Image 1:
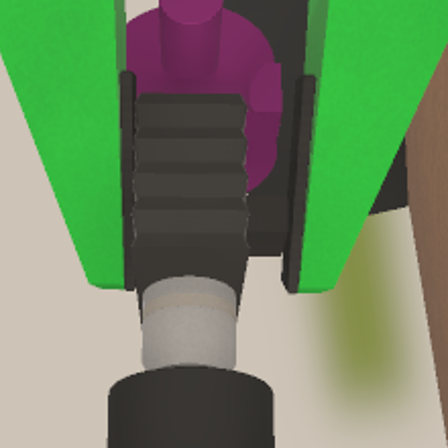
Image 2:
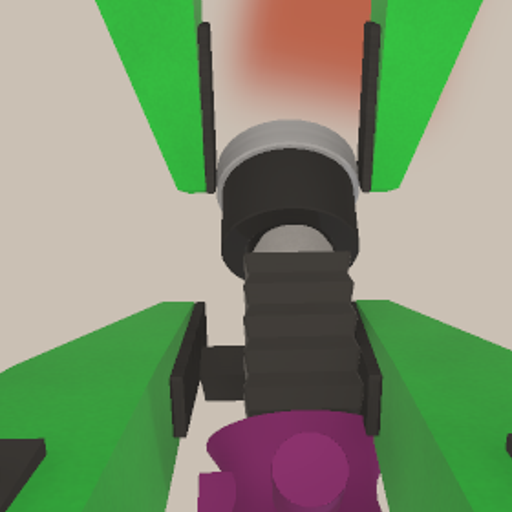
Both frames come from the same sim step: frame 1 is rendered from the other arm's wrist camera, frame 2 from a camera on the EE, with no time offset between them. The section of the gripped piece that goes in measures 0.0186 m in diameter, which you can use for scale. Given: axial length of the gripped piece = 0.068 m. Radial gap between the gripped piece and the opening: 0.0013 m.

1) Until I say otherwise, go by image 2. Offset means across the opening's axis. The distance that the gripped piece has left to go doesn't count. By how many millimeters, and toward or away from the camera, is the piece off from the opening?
5.0 mm toward the camera.
